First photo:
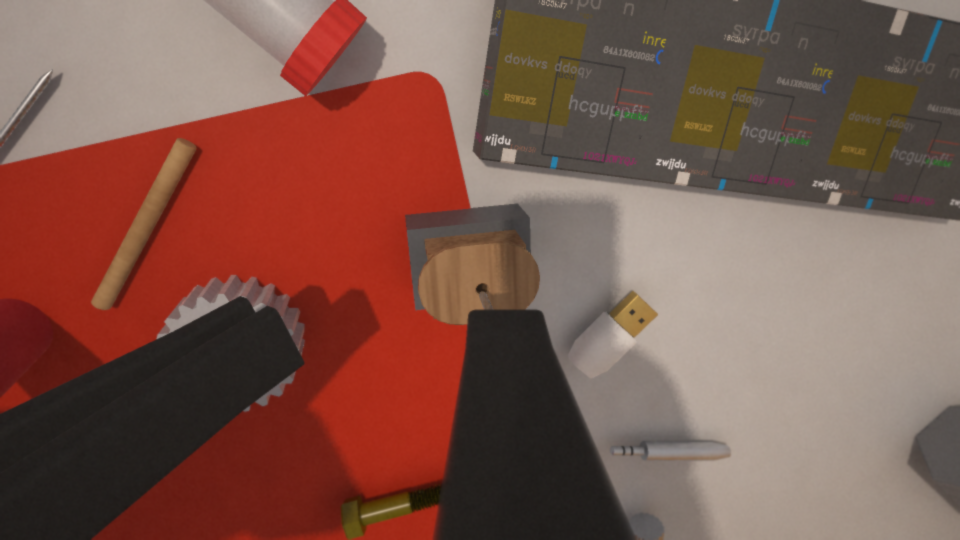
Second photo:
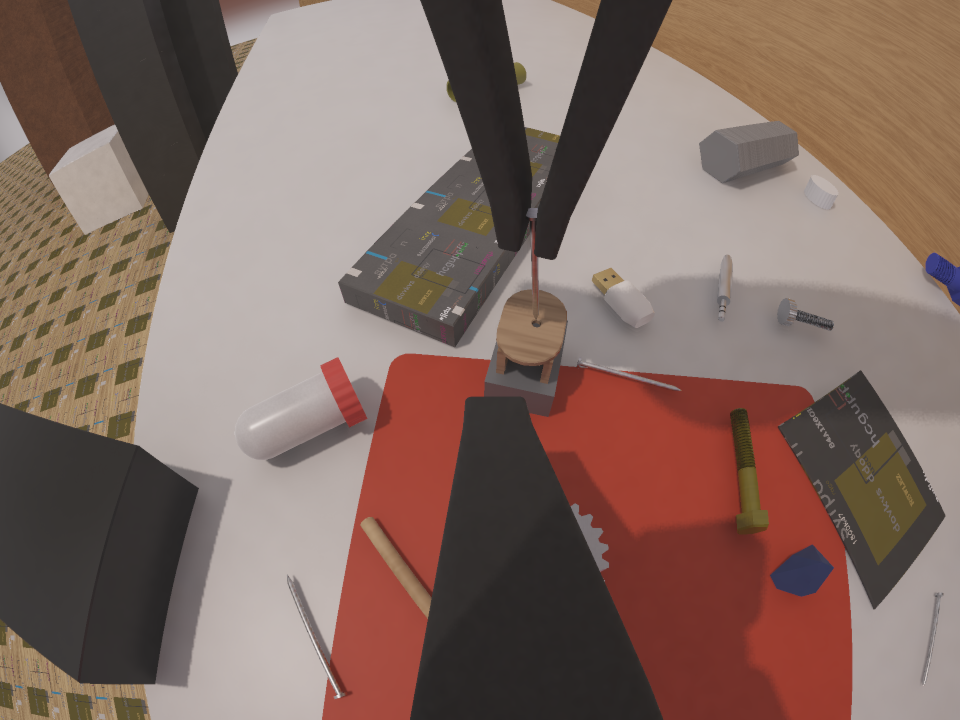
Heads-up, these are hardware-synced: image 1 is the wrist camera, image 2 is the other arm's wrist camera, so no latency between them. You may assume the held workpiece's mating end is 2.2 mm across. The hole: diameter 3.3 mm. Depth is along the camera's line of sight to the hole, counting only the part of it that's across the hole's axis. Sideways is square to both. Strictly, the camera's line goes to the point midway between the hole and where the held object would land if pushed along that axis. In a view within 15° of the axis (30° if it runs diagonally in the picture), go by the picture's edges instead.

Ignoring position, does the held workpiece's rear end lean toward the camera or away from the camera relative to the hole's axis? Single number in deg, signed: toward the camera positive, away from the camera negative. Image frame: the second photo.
1
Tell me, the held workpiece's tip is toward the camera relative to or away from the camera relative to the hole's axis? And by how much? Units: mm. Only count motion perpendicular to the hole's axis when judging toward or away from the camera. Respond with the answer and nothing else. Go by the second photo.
Toward, 0.5 mm
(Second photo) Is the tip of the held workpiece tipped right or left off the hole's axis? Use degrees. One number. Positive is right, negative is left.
6
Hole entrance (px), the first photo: (482, 289)
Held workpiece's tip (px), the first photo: (481, 291)
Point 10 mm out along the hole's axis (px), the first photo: (488, 304)
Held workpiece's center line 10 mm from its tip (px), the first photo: (486, 303)
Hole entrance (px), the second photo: (536, 323)
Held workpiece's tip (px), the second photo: (535, 319)
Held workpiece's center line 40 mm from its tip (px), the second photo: (534, 231)
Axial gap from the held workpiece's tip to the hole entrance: 2.4 mm
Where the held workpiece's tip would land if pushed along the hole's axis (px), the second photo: (535, 323)
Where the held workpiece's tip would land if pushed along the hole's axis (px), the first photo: (480, 288)
